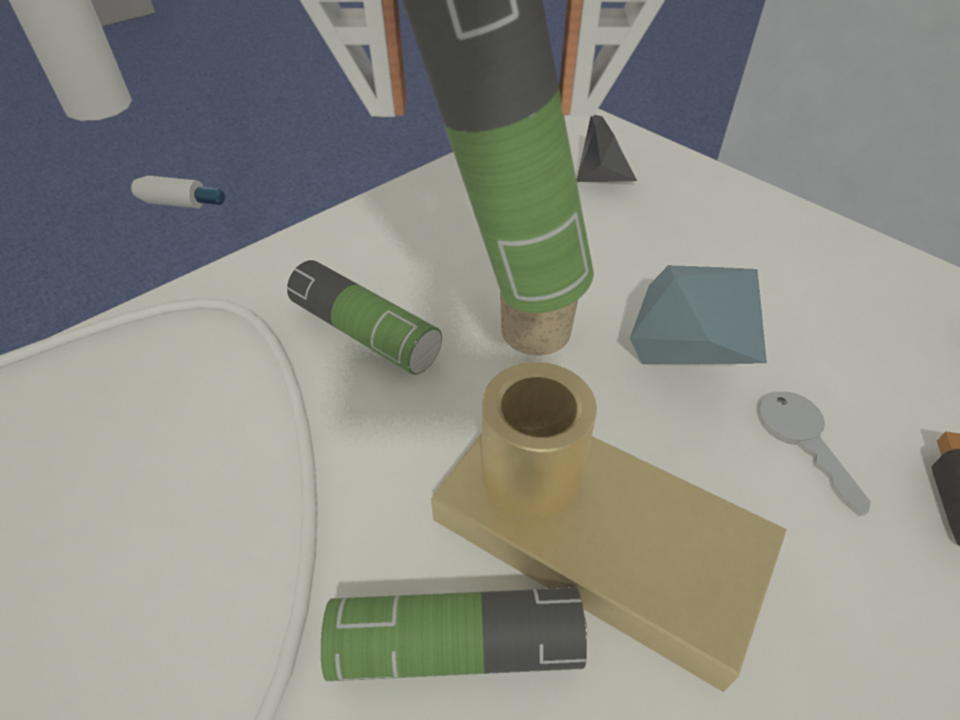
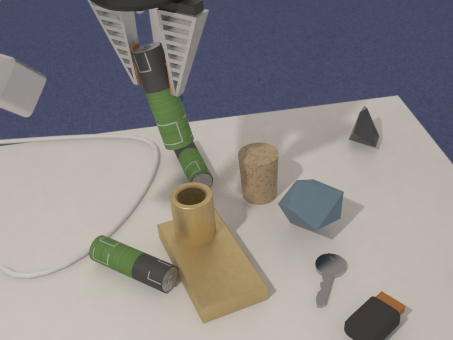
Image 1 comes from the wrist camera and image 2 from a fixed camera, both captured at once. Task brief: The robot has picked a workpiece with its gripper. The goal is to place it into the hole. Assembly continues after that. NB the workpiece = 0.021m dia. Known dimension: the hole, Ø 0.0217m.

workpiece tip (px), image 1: (546, 281)
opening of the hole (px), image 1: (539, 403)
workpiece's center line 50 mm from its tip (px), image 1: (487, 57)
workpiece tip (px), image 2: (179, 143)
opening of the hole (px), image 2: (191, 194)
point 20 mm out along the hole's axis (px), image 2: (188, 173)
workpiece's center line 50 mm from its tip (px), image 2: (156, 76)
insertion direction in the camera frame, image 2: [0.06, 0.81, 0.58]
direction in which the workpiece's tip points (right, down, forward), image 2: [0.28, 0.86, 0.43]
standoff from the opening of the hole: 47.4 mm
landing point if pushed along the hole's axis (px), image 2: (186, 196)
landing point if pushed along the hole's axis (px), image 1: (533, 412)
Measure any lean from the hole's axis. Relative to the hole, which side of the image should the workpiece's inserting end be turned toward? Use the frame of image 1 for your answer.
Left
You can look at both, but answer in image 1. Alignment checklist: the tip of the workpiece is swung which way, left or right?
right
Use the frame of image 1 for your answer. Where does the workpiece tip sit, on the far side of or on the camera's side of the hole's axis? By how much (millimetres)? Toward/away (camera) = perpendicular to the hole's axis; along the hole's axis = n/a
camera's side, 3.6 mm
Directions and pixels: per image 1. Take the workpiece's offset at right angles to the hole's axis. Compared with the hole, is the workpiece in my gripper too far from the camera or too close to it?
It's too close to the camera.
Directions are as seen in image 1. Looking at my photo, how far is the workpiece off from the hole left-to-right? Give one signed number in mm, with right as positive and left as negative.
-1.3 mm
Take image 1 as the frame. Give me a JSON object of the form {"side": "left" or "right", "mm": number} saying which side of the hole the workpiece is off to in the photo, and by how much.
{"side": "left", "mm": 1.3}
